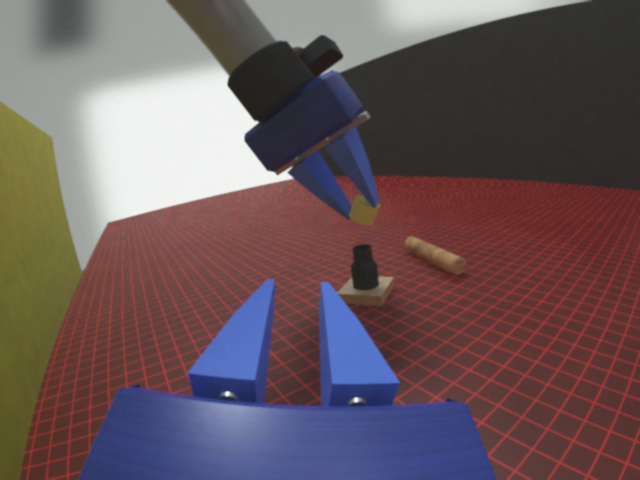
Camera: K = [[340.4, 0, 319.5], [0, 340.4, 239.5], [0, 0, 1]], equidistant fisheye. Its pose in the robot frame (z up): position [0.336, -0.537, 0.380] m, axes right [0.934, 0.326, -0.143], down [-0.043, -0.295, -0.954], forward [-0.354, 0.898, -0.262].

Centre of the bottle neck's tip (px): (361, 247)
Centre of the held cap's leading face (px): (361, 219)
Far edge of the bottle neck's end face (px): (361, 244)
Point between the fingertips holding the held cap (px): (364, 210)
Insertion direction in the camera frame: [0.14, 0.95, 0.26]
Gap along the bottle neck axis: 25 mm
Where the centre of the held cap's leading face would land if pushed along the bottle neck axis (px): (364, 245)
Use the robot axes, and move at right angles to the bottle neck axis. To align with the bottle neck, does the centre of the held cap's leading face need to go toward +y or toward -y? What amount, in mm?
Hard to tell from this view: probably between 12 mm -y and 1 mm -y. A closer look or another angle would help.
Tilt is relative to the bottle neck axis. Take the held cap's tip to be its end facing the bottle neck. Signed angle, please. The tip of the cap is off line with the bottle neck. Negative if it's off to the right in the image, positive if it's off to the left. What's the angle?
26°
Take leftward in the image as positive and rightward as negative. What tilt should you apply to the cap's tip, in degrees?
-26°
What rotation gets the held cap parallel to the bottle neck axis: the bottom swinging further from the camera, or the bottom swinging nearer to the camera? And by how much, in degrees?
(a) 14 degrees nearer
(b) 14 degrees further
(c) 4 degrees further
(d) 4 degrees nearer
a
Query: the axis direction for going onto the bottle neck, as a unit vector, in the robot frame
[0.00, 0.00, -1.00]
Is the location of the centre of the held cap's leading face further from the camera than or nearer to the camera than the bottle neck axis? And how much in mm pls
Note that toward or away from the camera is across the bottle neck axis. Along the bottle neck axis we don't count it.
Hard to tell from this view: probably between 1 mm further and 15 mm further. A closer look or another angle would help.
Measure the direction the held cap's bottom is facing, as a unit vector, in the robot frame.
[-0.47, 0.10, -0.87]
